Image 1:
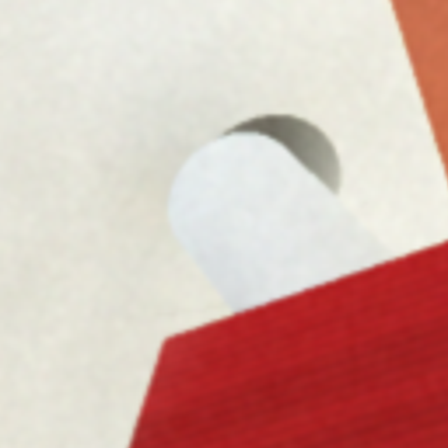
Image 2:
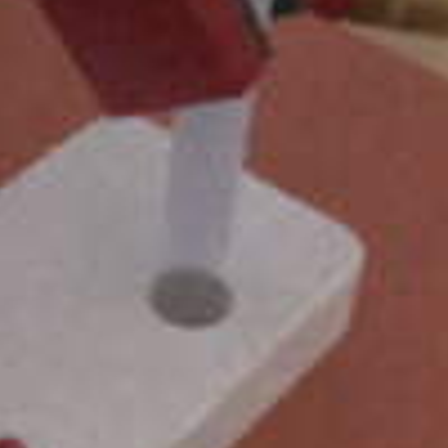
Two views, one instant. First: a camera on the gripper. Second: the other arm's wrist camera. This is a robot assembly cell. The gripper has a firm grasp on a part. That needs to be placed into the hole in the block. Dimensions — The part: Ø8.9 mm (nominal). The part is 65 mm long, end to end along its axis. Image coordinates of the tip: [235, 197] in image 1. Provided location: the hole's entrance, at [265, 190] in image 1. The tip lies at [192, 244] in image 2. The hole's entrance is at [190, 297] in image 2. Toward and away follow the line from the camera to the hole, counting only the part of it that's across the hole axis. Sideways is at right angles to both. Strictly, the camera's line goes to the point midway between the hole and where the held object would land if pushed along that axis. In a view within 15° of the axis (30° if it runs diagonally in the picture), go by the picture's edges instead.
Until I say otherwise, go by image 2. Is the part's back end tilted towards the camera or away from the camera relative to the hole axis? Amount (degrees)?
Towards, 0.5°
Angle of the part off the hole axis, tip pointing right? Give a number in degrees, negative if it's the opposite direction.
-1.3
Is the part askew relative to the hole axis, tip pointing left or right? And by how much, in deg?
Left, 1.3°
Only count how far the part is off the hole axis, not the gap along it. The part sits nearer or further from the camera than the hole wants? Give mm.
Further, 5 mm.
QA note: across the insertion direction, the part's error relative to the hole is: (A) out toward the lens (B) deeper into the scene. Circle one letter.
B
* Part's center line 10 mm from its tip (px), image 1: [296, 266]
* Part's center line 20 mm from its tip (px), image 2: [210, 123]
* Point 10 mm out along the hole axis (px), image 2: [197, 240]
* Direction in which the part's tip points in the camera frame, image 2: [-0.08, 0.56, 0.82]
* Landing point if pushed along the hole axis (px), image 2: [189, 272]
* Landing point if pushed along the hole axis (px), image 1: [210, 166]
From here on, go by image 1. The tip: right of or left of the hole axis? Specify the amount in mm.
Left, 2 mm
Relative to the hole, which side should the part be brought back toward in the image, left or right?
Right
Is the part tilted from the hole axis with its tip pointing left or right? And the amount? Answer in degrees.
Left, 1.4°
